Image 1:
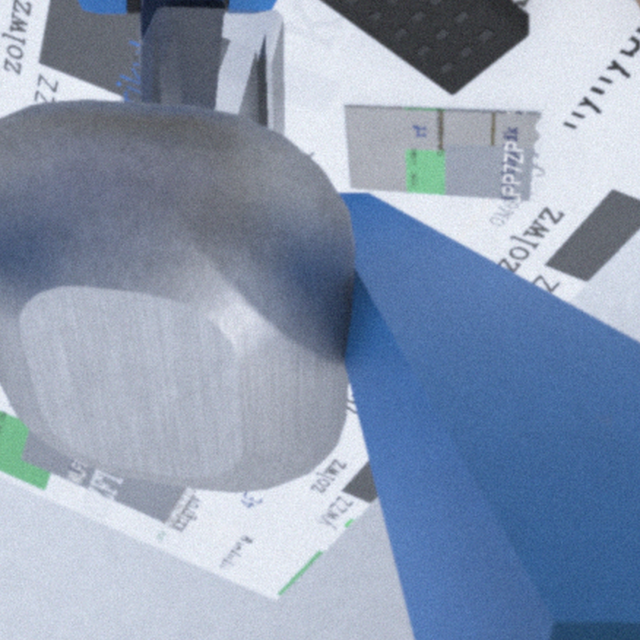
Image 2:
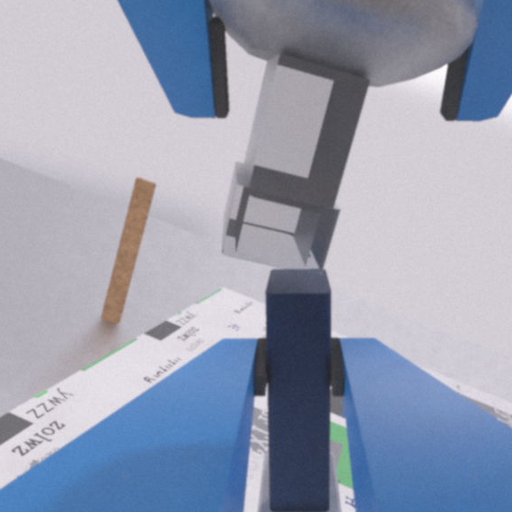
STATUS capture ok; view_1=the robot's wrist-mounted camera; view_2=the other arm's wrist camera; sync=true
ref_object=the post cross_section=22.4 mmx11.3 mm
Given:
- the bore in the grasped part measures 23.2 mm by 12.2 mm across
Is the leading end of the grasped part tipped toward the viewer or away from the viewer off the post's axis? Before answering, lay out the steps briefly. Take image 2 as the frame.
If it were straight, the grasped part would be seen about 82° from end-on
It's seen about 76° from end-on
Its rear end leans 82 - 76 = 6° toward the viewer, so its leading end points away from the viewer
Answer: Away
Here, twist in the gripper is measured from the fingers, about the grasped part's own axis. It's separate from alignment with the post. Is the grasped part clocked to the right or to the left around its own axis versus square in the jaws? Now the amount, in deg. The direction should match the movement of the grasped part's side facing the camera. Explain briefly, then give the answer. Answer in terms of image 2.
Across its leading end, its midline runs from (222, 233) to (311, 253)
Square in the fingers, that would run from (222, 232) to (311, 255)
So it's rolled about 7° to the right
Answer: 7 degrees right
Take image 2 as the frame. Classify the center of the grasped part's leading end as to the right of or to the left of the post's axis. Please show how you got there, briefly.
Leading end at (267, 243), post at (298, 279)
Gap along the axis ≈ 6.8 mm
Pushed straight on, it lands at (268, 279)
Its miss has a component of 30.3 px to the left
Scale that way ≈ 5.31 px/mm
Offset = 30.3 / 5.31 = 5.7 mm
Answer: Left
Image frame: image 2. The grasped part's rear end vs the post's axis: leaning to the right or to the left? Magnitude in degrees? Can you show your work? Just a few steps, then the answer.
Leading end at (267, 243)
30 mm back along its center line: (309, 74)
If it were straight, that would be at (264, 70)
The difference has a component of 45.5 px to the right
At about 5.88 px/mm, that's 45.5 / 5.88 = 7.7 mm
Its rear end leans asin(7.7 / 30) = 15° that way, so its leading end points to the left
Answer: 15 degrees right
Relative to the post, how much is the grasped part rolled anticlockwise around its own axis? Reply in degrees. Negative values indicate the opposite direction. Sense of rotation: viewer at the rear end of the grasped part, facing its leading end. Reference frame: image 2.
7
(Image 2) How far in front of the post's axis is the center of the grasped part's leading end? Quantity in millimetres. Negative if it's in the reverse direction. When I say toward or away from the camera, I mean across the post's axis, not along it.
-0.4
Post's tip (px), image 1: (180, 62)
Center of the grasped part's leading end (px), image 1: (223, 95)
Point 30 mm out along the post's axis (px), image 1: (192, 223)
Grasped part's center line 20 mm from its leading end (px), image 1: (195, 188)
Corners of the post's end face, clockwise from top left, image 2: (270, 269), (325, 268), (332, 293), (264, 293)
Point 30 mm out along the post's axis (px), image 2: (297, 111)
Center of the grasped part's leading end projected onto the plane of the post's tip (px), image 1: (219, 63)
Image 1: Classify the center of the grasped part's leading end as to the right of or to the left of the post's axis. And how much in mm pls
5.6 mm right
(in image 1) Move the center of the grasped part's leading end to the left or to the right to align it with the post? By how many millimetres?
5.6 mm left
